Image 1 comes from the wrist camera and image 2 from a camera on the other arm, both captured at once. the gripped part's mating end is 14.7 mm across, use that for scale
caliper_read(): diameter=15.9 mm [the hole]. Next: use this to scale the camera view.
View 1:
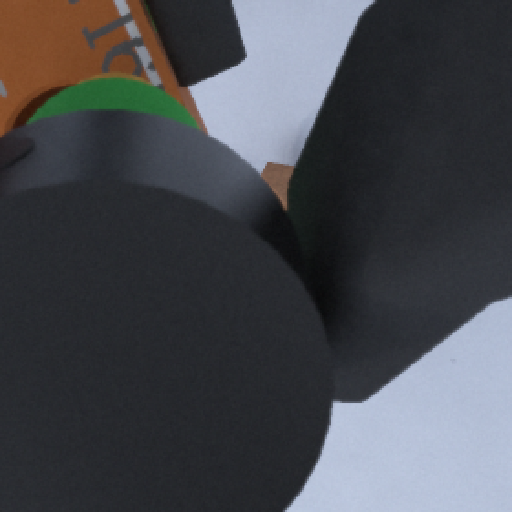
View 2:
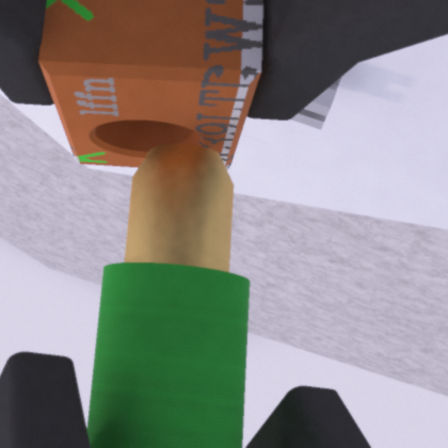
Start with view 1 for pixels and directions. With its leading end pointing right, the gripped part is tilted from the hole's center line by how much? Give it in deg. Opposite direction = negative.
+1
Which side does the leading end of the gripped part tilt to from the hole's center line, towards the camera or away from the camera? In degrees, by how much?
1° towards
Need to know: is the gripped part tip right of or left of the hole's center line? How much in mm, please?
4 mm right
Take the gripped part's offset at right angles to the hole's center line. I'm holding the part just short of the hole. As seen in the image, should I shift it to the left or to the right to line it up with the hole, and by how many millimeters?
To the left, 4 mm
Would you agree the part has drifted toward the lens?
Yes
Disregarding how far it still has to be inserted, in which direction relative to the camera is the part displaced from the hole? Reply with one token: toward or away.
toward
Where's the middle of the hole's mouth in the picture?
[73, 155]
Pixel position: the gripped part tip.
[113, 128]
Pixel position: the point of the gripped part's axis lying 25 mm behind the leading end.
[108, 203]
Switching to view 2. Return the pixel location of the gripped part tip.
[184, 155]
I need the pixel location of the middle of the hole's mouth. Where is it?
[146, 140]
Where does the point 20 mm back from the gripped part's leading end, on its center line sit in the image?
[174, 291]
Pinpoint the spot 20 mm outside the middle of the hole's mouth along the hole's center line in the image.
[136, 272]
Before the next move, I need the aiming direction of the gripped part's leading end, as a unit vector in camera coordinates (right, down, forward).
[0.11, -0.95, 0.28]
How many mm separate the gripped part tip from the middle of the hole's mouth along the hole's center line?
2 mm
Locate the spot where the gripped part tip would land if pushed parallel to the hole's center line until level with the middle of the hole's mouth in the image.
[185, 139]
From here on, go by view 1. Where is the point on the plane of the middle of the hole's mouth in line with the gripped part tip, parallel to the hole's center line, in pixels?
[113, 122]
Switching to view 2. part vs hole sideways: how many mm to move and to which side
6 mm, left
